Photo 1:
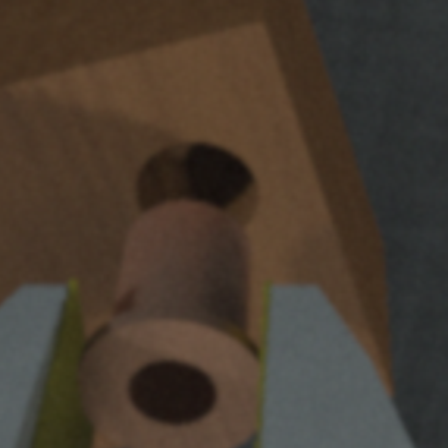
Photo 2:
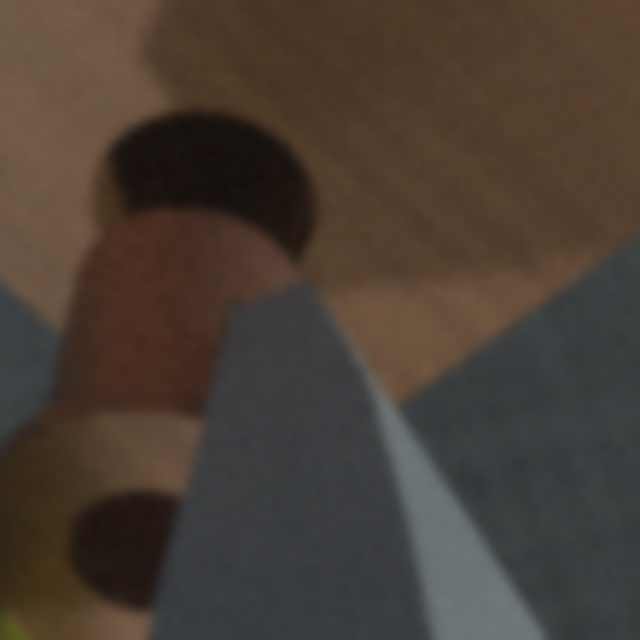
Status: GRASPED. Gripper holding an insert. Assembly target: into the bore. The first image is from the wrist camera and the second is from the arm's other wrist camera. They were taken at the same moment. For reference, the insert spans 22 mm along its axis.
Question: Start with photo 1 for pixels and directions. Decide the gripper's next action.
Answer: It's lined up and straight, so slide it straight in.
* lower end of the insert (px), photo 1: [189, 252]
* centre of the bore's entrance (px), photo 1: [197, 193]
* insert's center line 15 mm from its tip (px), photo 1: [178, 345]
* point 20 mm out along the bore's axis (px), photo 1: [183, 307]
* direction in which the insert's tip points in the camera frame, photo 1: [-0.02, -0.43, 0.90]
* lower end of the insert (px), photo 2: [188, 306]
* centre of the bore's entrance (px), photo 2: [203, 207]
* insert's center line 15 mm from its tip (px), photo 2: [162, 468]
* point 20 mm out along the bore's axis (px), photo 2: [172, 404]
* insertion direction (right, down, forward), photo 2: [0.00, -0.39, 0.92]
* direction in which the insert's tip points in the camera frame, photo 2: [0.00, -0.39, 0.92]
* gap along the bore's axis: 10.8 mm
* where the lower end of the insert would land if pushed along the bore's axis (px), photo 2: [204, 205]
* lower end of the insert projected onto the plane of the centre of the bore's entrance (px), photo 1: [196, 194]
